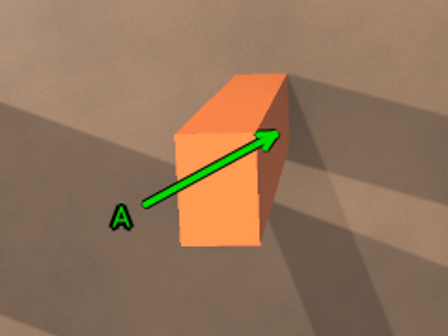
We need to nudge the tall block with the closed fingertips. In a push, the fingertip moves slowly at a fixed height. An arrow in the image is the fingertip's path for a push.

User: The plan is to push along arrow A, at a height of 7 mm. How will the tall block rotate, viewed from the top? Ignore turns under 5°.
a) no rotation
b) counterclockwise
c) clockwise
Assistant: b
